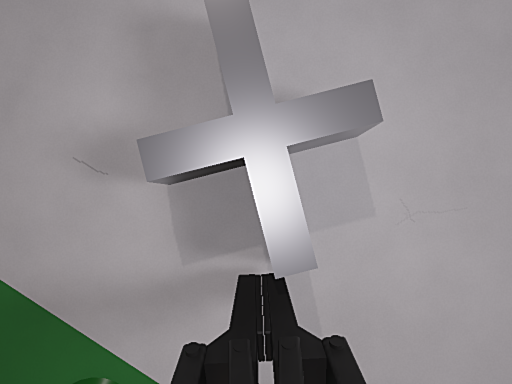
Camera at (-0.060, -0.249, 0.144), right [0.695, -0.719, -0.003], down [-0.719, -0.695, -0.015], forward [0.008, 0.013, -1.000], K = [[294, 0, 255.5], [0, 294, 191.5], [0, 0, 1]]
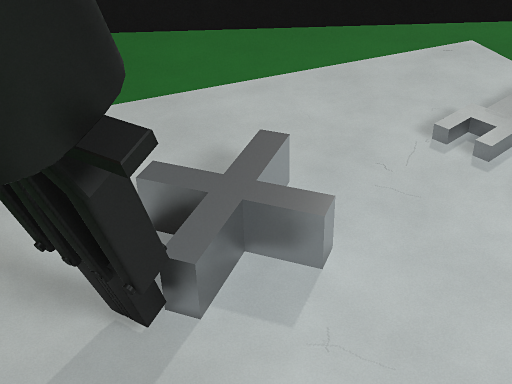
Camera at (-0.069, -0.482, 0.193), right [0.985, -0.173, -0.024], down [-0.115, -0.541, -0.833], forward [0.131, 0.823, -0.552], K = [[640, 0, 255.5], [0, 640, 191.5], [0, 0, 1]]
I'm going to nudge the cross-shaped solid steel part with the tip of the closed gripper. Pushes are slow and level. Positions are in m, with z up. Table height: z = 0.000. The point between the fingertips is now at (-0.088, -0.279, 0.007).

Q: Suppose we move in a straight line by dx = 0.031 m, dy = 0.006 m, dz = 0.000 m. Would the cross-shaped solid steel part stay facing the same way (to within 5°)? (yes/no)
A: no
